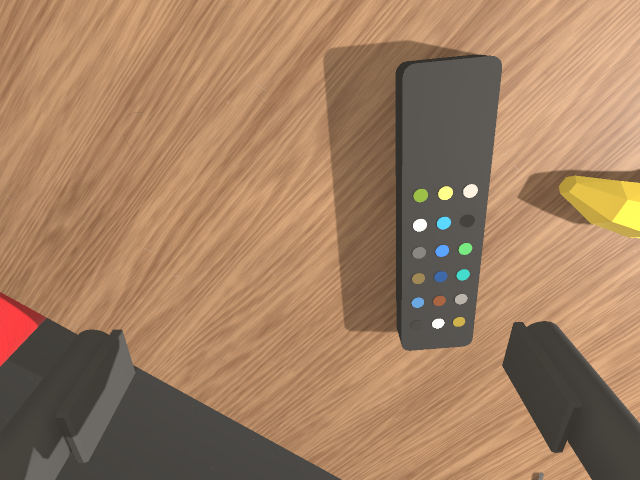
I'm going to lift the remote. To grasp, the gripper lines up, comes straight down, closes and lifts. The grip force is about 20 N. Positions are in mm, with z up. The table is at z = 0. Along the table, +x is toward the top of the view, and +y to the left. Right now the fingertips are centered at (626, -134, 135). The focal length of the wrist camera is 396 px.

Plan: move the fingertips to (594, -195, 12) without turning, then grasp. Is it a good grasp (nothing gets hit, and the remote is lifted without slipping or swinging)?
Yes

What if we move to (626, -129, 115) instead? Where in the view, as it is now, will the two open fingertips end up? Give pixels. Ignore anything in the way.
(142, 293) and (450, 288)

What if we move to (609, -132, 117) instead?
(164, 352) and (455, 346)

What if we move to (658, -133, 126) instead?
(107, 187) and (516, 181)

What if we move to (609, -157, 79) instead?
(274, 272) and (494, 268)

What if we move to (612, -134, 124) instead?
(161, 359) and (474, 353)

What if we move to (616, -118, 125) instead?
(87, 353) and (411, 347)

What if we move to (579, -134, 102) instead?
(202, 385) and (433, 381)

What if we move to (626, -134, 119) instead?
(158, 303) and (477, 297)
